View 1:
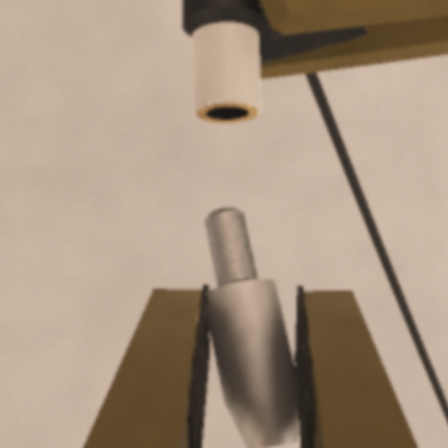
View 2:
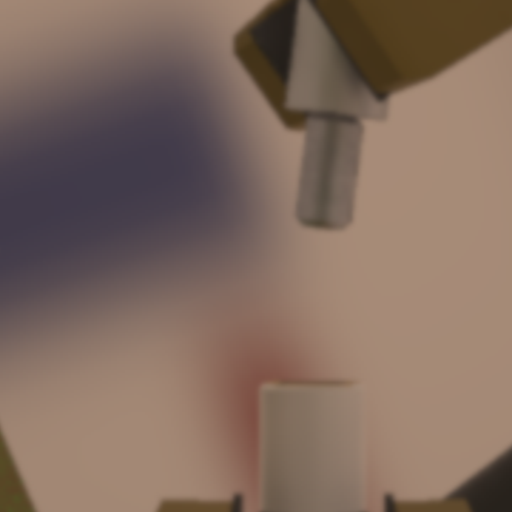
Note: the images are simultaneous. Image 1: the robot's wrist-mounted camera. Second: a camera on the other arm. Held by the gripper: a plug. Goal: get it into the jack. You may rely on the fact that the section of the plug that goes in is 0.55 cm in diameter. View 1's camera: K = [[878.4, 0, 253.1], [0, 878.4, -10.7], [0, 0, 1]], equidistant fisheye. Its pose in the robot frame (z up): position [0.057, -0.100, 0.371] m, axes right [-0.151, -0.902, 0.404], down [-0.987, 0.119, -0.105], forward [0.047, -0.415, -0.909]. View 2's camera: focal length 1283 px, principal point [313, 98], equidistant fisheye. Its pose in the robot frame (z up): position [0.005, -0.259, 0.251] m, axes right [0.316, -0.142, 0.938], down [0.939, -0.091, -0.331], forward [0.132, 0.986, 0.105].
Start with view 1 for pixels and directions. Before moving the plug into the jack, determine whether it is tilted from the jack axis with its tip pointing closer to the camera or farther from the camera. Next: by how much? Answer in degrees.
Farther, 4 deg
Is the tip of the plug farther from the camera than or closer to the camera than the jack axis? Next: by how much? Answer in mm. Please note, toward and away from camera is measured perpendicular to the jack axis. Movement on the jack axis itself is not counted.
Closer, 1 mm
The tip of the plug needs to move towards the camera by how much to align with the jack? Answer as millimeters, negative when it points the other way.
-1
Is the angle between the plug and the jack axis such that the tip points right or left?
Left
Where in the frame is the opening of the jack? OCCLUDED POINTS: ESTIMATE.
[227, 113]
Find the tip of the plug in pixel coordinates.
[222, 211]
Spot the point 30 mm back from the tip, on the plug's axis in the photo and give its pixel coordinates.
[269, 429]
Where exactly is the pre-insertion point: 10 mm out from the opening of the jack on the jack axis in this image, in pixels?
[229, 180]
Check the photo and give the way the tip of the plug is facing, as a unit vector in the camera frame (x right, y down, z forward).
[-0.20, -0.84, 0.50]
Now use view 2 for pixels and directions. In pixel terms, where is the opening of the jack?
[313, 383]
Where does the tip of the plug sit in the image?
[322, 228]
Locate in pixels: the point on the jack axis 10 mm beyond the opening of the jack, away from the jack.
[313, 277]
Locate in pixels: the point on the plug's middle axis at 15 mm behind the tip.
[341, 72]
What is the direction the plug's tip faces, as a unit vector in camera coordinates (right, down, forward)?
[-0.13, 0.99, -0.05]
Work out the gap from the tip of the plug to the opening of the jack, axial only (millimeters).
15 mm
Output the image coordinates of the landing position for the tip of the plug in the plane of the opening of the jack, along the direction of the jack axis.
[322, 382]
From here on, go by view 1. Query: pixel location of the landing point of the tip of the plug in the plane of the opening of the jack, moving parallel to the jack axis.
[220, 110]
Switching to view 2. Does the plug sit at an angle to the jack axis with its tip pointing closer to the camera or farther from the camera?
Farther
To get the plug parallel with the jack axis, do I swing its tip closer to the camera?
Yes
